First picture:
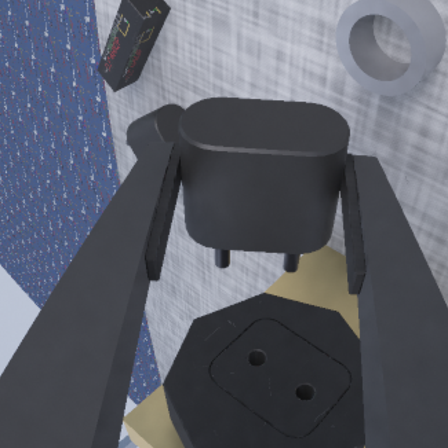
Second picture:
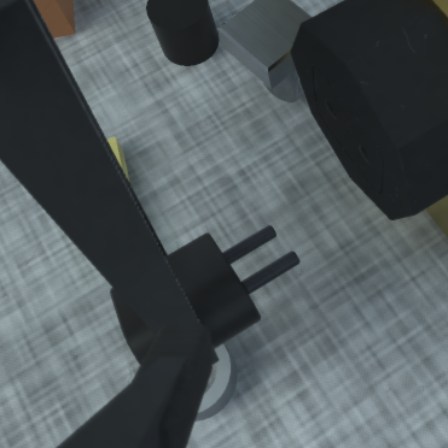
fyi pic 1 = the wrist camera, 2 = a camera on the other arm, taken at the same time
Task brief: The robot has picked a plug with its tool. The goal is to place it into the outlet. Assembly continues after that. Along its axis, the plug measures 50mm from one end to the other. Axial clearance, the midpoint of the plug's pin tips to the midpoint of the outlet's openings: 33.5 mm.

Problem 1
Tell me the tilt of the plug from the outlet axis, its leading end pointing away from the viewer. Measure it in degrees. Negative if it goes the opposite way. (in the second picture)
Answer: 0
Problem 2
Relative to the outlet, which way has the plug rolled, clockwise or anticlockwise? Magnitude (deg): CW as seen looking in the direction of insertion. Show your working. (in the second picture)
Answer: Across its leading end, its midline runs from (282, 237) to (287, 248)
Matched to the outlet, that would run from (284, 240) to (285, 245)
So it's rolled about 37° anticlockwise
=> 37° anticlockwise
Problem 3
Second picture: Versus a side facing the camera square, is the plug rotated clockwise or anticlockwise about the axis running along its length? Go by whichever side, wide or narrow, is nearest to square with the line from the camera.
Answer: clockwise
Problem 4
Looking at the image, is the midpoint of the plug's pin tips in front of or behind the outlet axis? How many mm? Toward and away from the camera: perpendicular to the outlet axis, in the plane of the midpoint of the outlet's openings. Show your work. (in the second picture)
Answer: The second picture: leading end at (285, 242), outlet at (347, 131)
The first picture: leading end at (256, 266), outlet at (280, 374)
Let g be the gap along the axis, d the offset away from the second picture's camera, and s the offset downward in the second picture
s ≈ 19.2 mm
In the second picture it looks 32.1 mm out along the axis: 0.97 g + 0.26 d - 0.01 s = 32.1
In the first picture it looks -11.5 mm across the axis (right is positive): 0.81 d - 0.59 s = -11.5
Solving: g = 33.3 mm, d = -0.2 mm
=> 0.2 mm in front
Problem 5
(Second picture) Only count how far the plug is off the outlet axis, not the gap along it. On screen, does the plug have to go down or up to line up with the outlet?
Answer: Up
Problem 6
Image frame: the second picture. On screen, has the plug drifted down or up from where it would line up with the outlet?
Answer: Down
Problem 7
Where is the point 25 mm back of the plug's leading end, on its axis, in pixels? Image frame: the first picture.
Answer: (260, 203)
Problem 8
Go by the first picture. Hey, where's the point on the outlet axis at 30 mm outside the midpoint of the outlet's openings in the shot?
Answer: (289, 324)
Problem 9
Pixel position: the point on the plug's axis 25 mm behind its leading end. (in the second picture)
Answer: (210, 287)
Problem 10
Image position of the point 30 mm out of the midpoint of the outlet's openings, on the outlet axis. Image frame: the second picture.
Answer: (262, 180)
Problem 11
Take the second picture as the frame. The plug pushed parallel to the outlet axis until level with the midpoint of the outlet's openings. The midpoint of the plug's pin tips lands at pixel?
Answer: (379, 185)
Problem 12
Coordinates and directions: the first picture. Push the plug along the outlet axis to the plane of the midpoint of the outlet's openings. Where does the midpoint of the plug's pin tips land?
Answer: (252, 328)
